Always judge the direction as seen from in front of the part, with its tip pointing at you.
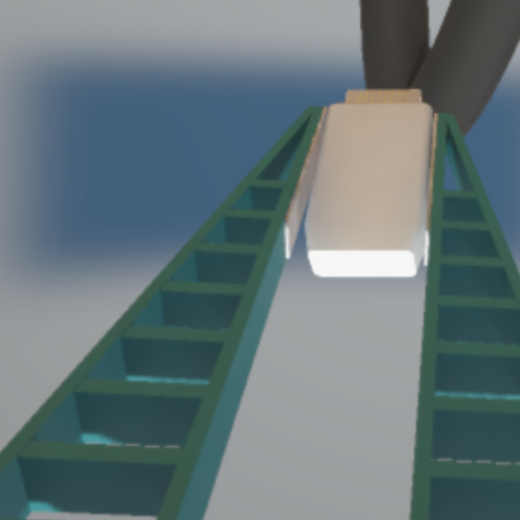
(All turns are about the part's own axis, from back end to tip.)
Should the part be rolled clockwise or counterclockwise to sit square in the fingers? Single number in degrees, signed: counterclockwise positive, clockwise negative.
+6

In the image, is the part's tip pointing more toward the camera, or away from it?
away
